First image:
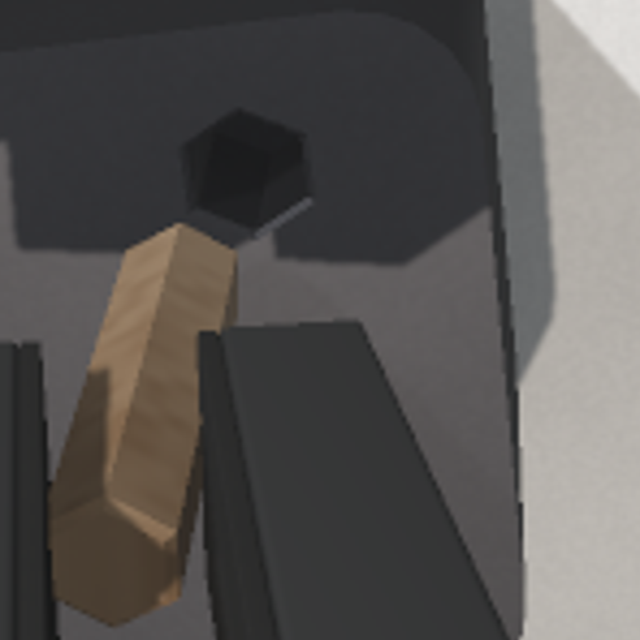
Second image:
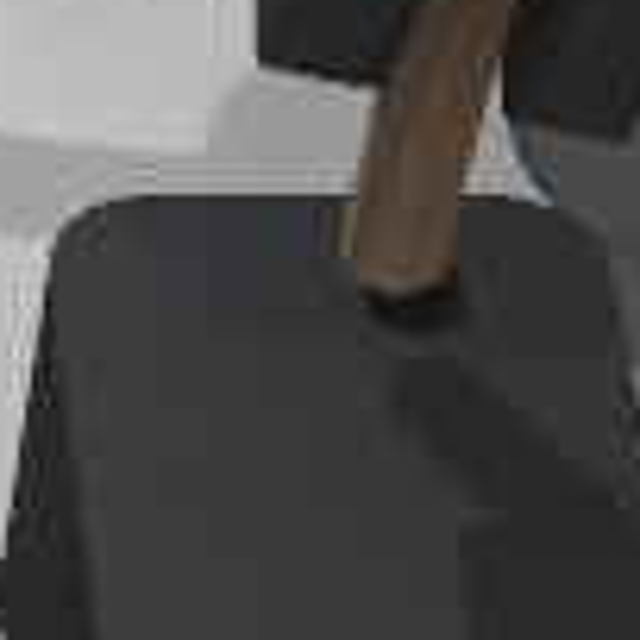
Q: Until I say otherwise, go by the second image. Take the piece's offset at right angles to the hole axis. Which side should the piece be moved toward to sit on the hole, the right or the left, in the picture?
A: right
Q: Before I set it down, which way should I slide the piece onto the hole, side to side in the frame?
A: Right
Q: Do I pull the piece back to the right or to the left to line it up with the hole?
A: right
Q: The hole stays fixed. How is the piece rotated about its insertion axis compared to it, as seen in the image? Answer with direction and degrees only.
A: clockwise 6.1 degrees
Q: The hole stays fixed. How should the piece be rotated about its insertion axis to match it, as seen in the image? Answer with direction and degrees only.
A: counterclockwise 6.1 degrees
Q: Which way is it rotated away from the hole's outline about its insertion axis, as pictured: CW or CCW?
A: CW
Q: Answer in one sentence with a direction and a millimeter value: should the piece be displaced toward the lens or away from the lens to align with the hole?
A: It should be displaced 5.1 mm away from the lens.
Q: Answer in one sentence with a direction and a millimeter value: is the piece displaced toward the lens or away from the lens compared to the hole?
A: It is displaced 5.1 mm toward the lens.
